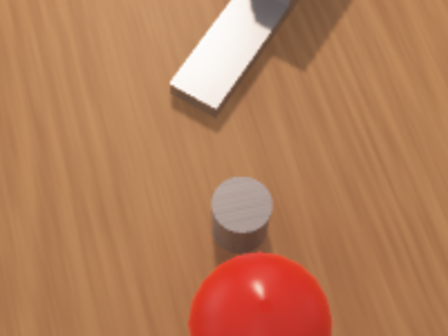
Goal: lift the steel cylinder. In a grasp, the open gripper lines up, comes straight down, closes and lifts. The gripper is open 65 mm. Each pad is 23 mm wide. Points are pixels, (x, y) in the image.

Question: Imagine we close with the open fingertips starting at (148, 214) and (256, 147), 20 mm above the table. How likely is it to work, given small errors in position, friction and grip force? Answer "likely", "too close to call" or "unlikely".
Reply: unlikely
